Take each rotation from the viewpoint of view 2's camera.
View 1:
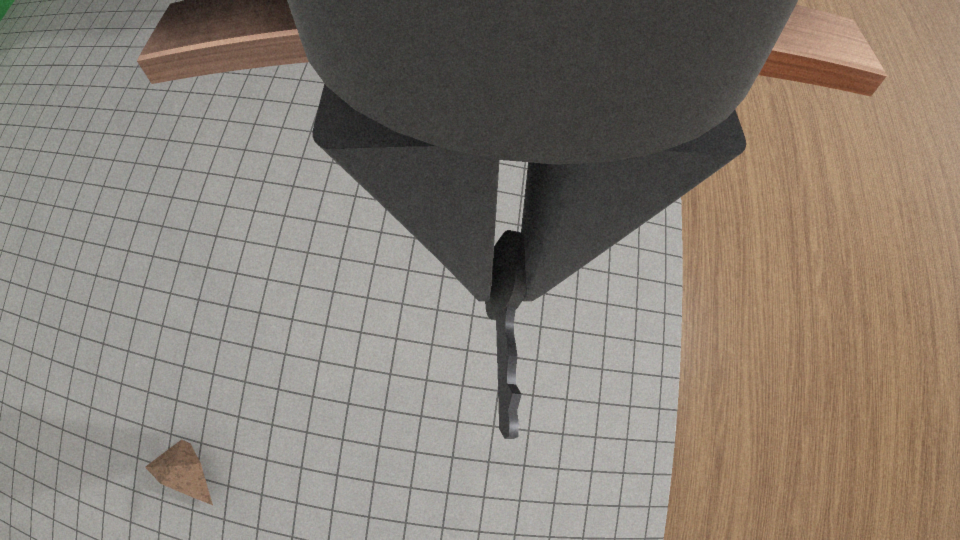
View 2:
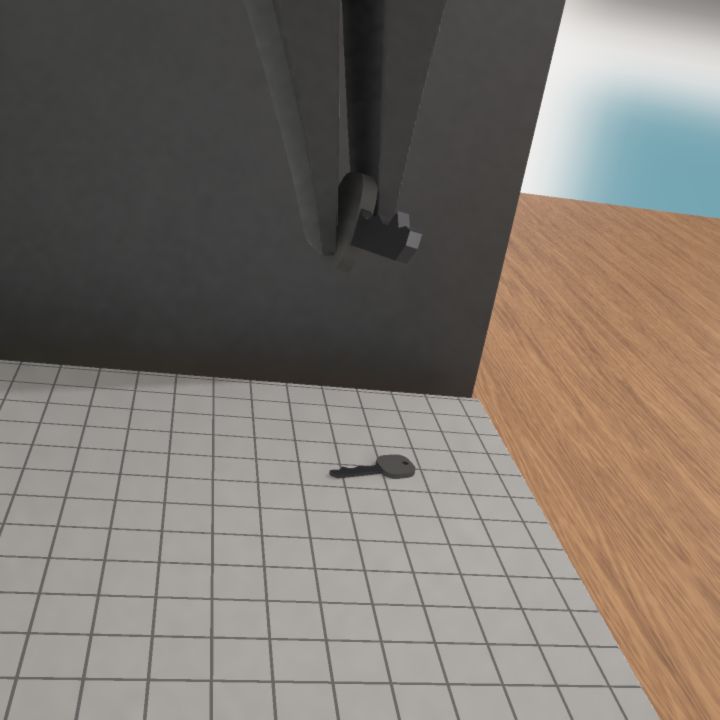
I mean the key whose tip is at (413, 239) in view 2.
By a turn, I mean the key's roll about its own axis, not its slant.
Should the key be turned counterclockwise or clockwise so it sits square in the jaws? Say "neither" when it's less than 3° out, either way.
counterclockwise

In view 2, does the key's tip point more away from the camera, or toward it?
toward
